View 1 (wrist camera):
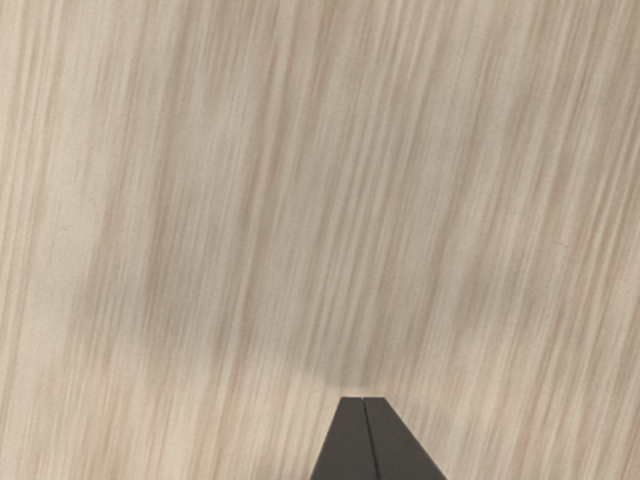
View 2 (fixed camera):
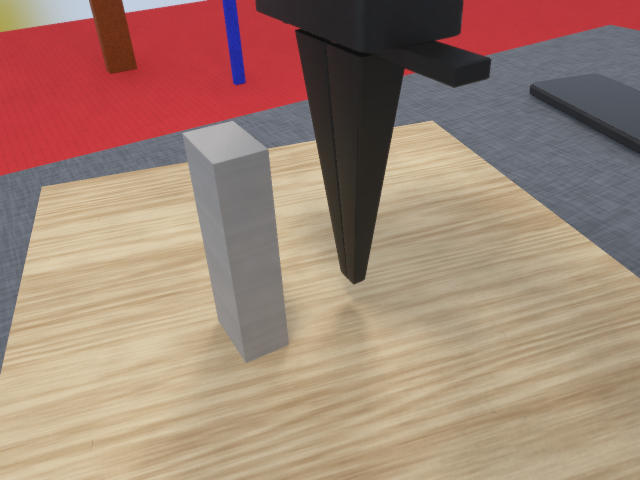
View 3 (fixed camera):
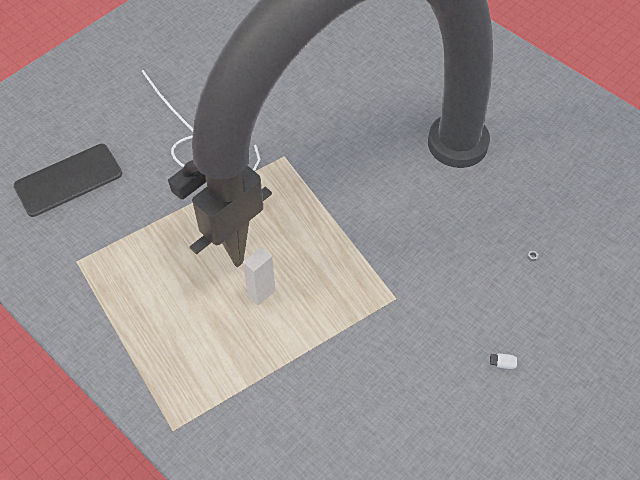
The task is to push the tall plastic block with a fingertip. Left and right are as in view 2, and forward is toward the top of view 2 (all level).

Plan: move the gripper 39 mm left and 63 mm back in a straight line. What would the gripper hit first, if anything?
The tall plastic block
